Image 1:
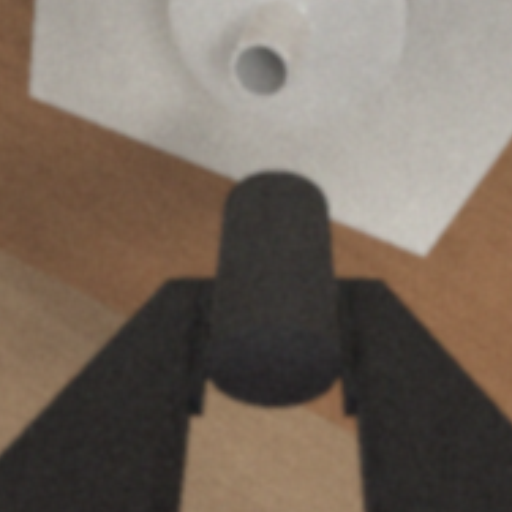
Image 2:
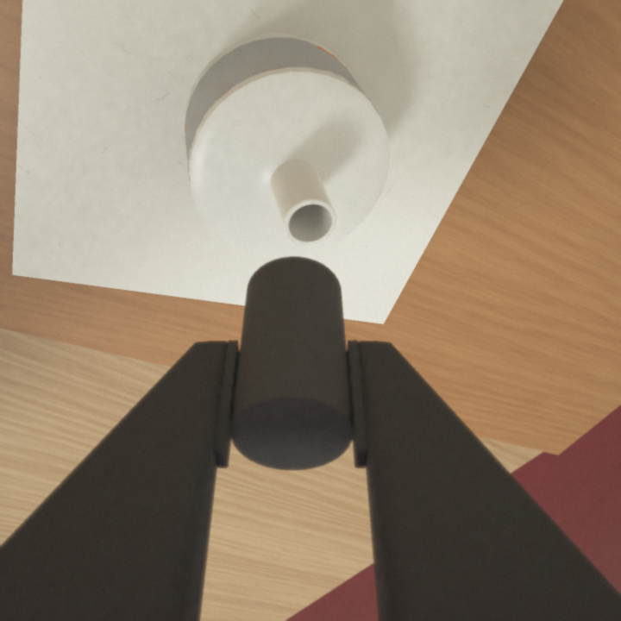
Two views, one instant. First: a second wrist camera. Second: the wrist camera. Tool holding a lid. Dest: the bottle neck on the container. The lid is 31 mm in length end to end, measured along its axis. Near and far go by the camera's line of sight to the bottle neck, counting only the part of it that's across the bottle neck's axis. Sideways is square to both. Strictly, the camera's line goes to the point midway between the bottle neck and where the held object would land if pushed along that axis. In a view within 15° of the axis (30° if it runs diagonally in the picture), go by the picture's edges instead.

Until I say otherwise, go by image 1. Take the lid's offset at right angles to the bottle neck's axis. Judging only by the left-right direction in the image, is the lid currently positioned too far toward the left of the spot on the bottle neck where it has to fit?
No

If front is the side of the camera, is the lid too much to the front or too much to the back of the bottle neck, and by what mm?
Too much to the back, 3.7 mm.

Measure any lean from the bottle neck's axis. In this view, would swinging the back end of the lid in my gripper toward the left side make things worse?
No
